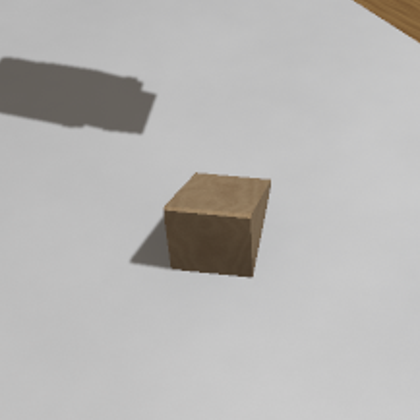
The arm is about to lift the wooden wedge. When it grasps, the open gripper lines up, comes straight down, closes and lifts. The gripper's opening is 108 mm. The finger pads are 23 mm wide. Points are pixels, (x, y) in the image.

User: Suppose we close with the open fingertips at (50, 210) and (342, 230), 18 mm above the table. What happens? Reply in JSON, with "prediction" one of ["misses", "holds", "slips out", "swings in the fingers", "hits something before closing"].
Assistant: {"prediction": "holds"}
